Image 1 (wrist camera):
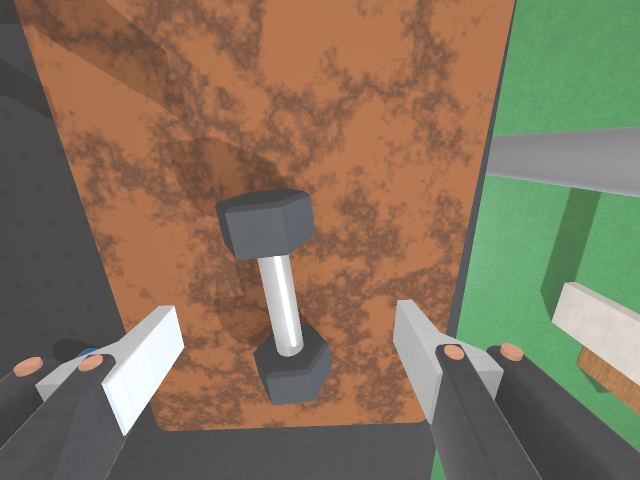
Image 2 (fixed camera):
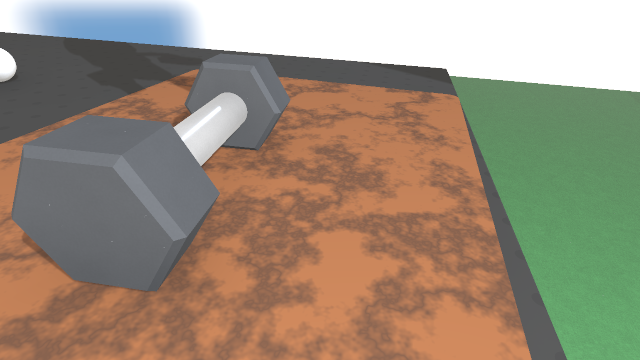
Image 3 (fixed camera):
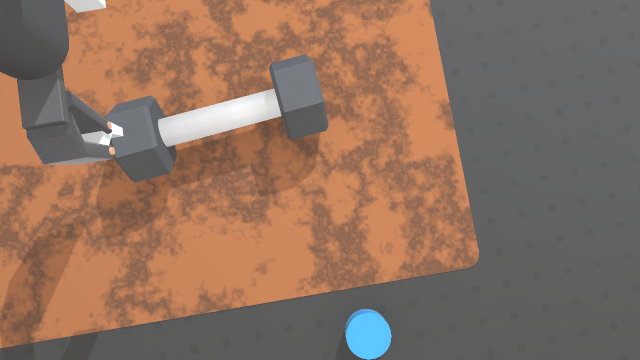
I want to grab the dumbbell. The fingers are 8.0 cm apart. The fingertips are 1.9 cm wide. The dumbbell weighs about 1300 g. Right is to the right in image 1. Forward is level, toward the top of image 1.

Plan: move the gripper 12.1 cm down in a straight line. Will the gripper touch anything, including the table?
Yes
